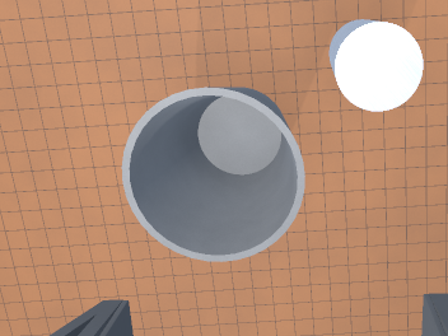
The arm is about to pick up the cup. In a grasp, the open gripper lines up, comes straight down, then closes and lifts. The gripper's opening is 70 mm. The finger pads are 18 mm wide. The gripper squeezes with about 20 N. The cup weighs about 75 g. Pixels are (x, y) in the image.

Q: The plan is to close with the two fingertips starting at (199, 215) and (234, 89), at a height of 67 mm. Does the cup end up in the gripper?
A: No
